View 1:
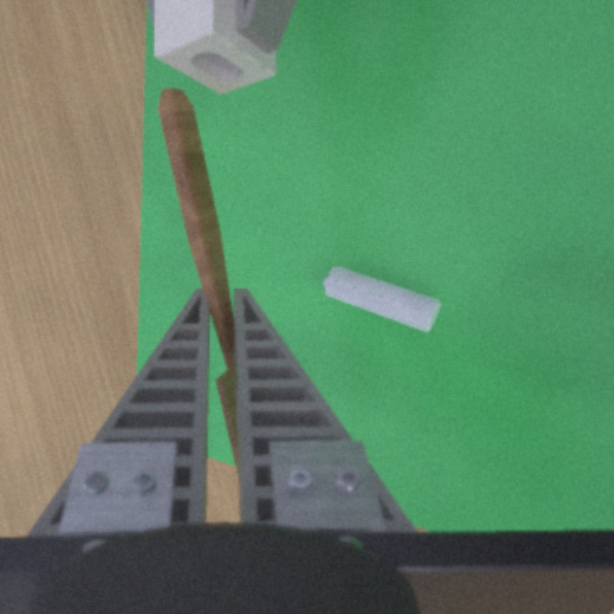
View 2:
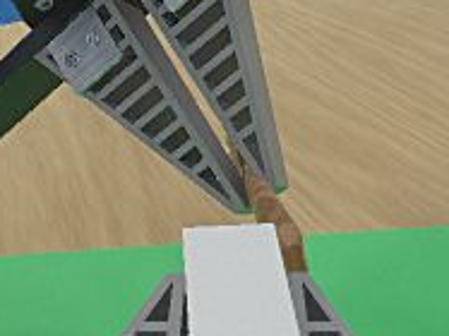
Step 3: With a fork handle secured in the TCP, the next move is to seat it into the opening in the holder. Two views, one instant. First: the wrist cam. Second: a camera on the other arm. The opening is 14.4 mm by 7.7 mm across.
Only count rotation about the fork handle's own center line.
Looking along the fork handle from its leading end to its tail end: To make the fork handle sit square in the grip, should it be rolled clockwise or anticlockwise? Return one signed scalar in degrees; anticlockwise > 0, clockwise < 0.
26.3
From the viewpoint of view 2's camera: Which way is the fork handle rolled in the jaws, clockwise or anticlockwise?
clockwise
